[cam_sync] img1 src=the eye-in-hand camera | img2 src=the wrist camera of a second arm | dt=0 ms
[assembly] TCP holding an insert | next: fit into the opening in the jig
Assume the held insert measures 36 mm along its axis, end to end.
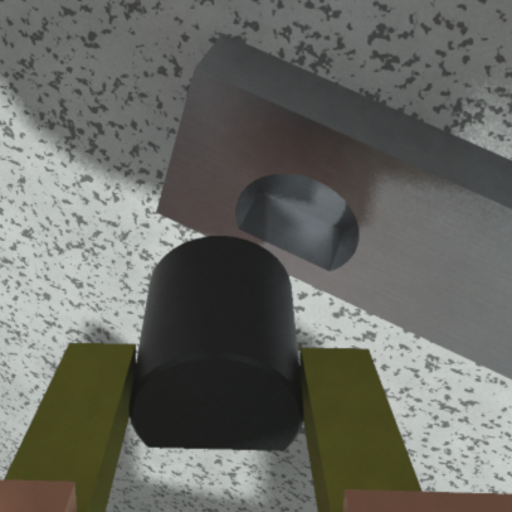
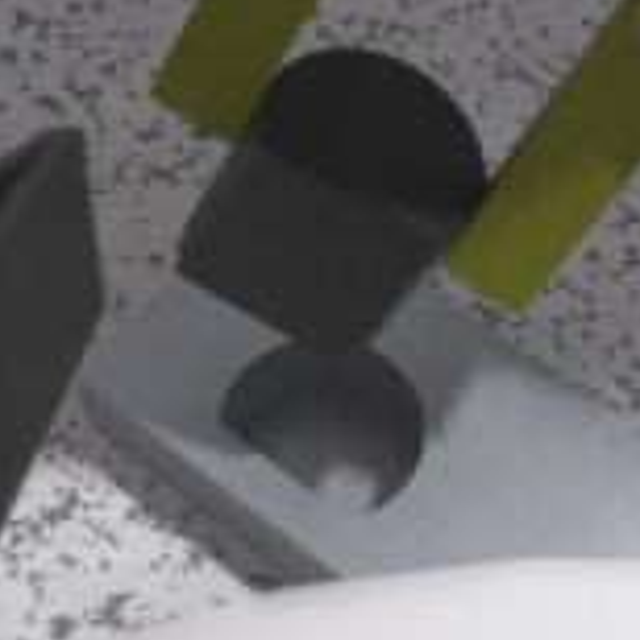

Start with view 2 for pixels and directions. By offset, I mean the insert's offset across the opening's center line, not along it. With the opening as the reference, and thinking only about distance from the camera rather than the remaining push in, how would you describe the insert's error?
Further from the camera than the target
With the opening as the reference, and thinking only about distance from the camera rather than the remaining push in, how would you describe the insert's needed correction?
Closer to the camera
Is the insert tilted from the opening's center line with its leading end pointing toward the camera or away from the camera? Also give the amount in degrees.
away, 1 degree
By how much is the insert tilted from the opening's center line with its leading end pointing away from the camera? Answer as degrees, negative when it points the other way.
1
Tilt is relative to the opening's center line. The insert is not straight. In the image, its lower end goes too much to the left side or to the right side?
left
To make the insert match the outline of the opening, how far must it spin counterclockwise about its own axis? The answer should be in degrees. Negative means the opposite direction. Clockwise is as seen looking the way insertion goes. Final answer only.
-17
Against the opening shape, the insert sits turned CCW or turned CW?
CCW
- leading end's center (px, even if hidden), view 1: [220, 292]
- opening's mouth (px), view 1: [295, 226]
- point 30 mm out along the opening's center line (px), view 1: [258, 309]
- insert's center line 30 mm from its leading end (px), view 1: [216, 394]
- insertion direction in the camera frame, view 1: [0.37, -0.63, 0.68]
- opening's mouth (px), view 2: [321, 428]
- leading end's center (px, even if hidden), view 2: [282, 277]
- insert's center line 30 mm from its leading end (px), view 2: [359, 169]
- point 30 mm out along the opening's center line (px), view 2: [321, 335]
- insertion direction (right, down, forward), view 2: [-0.04, 0.48, 0.88]
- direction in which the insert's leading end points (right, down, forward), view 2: [-0.39, 0.43, 0.81]
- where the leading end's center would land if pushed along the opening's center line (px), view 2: [287, 383]
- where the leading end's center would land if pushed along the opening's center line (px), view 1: [265, 203]
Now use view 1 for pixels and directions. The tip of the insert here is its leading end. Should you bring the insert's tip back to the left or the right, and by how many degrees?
The right, 16°
